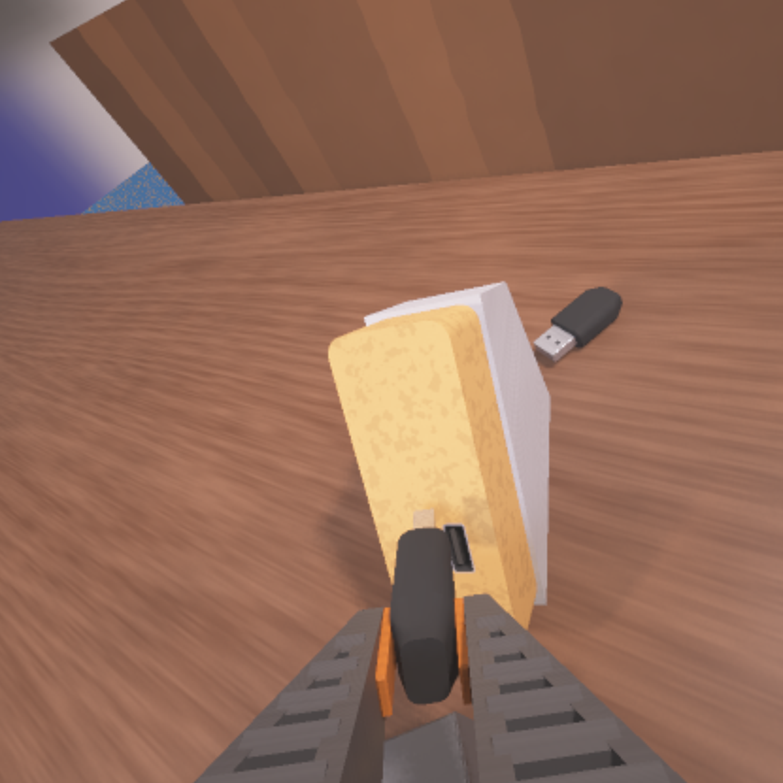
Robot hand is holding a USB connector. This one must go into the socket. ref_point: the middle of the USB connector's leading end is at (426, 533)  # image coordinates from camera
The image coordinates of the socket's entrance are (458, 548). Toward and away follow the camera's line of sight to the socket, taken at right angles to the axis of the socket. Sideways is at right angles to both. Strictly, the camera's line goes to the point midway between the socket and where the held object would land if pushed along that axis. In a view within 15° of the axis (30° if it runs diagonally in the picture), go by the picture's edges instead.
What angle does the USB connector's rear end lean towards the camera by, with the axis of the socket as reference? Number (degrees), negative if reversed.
13
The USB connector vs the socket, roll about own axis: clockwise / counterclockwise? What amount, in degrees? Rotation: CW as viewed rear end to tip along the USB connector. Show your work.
Across its tip, its midline runs from (416, 534) to (436, 532)
Matched to the socket, that would run from (417, 536) to (436, 531)
So it's rolled about 7° clockwise
Final answer: clockwise, 7 degrees
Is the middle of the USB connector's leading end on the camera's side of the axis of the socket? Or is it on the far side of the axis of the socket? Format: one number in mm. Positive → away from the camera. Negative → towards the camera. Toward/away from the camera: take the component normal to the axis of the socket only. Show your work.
Tip at (426, 533), socket at (458, 548)
Gap along the axis ≈ 7.7 mm
Pushed straight in, it lands at (438, 515)
Its miss has a component of 17.4 px towards the camera
Scale that way ≈ 3.44 px/mm
Offset = 17.4 / 3.44 = 5.1 mm
Final answer: -5.1
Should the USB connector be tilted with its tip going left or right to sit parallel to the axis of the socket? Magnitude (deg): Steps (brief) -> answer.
Tip at (426, 533)
30 mm back along its center line: (426, 631)
If it were straight, that would be at (361, 634)
The difference has a component of 54.2 px right
At about 6.09 px/mm, that's 54.2 / 6.09 = 8.9 mm
Its rear end leans asin(8.9 / 30) = 17° that way, so its tip points left
Final answer: right, 17 degrees
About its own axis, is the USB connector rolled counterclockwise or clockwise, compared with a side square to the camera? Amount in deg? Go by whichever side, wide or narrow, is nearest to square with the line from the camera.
counterclockwise, 7 degrees
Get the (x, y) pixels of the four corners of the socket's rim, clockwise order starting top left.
(443, 525), (462, 524), (474, 571), (455, 571)
